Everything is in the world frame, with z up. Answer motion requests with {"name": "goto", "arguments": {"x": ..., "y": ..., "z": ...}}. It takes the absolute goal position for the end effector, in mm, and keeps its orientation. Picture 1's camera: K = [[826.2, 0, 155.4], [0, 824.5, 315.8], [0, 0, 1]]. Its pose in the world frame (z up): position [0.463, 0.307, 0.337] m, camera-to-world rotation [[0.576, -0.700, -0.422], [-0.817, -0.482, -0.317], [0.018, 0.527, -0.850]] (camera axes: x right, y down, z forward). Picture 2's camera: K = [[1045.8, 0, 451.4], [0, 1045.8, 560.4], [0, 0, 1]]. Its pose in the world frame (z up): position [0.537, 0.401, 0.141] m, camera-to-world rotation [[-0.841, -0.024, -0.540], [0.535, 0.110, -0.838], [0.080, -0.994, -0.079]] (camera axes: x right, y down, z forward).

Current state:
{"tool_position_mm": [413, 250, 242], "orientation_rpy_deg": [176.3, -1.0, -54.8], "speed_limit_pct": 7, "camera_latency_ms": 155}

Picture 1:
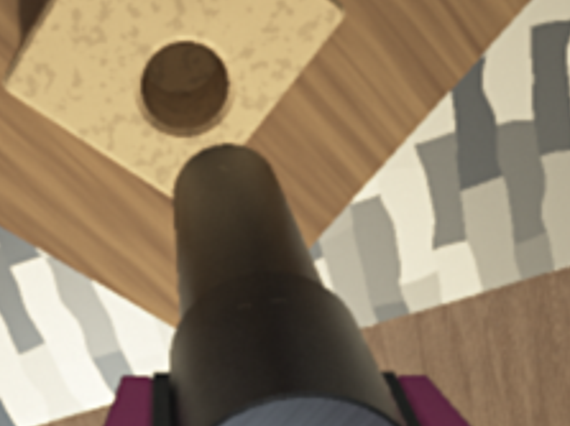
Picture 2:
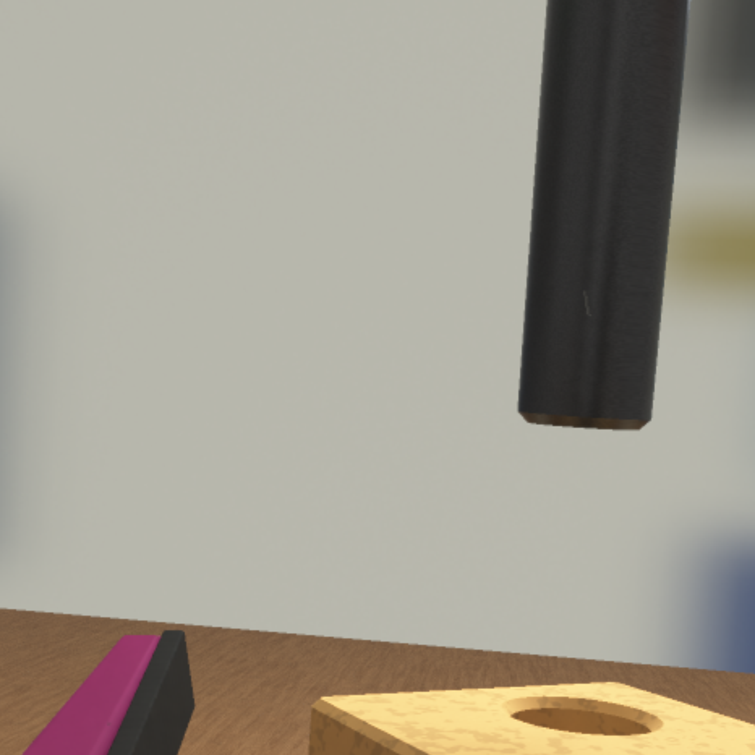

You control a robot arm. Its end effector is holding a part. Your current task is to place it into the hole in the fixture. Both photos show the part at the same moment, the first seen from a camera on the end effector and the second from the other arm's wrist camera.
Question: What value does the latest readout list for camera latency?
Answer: 155 ms
